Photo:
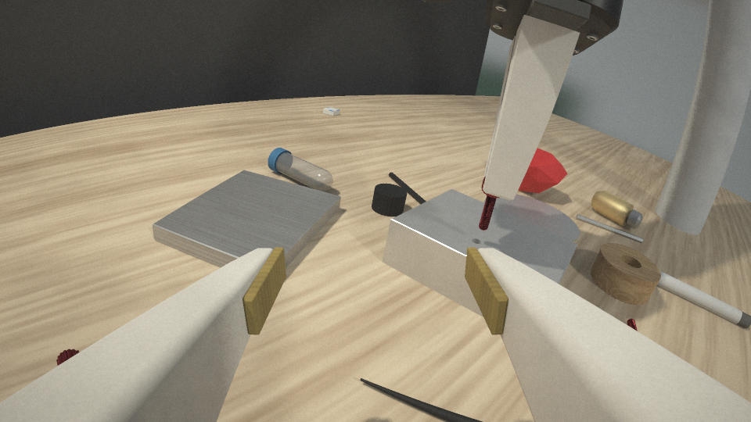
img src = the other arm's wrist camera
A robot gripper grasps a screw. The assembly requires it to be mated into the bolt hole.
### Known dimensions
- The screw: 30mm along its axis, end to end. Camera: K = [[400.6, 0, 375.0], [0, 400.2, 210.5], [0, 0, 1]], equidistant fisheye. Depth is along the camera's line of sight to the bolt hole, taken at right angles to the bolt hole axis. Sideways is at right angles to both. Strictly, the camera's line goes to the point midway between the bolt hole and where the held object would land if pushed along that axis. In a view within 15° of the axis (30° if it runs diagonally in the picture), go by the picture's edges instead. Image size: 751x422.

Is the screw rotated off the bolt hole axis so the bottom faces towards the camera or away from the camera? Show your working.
Bottom at (483,227)
20 mm back along its center line: (491,197)
If it were straight, that would be at (494,192)
The difference has a component of 4.2 px towards the camera
At about 0.7 px/mm, that's 4.2 / 0.7 = 6.0 mm
Its top leans asin(6.0 / 20) = 17° that way, so its bottom points away from the camera
So: away
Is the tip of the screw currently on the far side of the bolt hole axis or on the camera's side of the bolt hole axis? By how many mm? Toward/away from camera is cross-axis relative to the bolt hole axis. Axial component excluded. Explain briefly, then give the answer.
Bottom at (483,227), bolt hole at (476,241)
Gap along the axis ≈ 9.8 mm
Pushed straight in, it lands at (477,243)
Its miss has a component of 1.7 px towards the camera
Scale that way ≈ 0.86 px/mm
Offset = 1.7 / 0.86 = 2.0 mm
So: 2.0 mm to the camera's side
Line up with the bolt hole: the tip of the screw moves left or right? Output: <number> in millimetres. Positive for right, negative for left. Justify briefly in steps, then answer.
Bottom at (483,227), bolt hole at (476,241)
Gap along the axis ≈ 9.8 mm
Pushed straight in, it lands at (477,243)
Its miss has a component of 2.1 px right
Scale that way ≈ 1.88 px/mm
Offset = 2.1 / 1.88 = 1.1 mm
So: -1.1
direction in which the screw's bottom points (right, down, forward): [-0.02, 0.74, 0.68]
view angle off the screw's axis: 48°
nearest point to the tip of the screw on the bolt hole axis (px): (481,225)
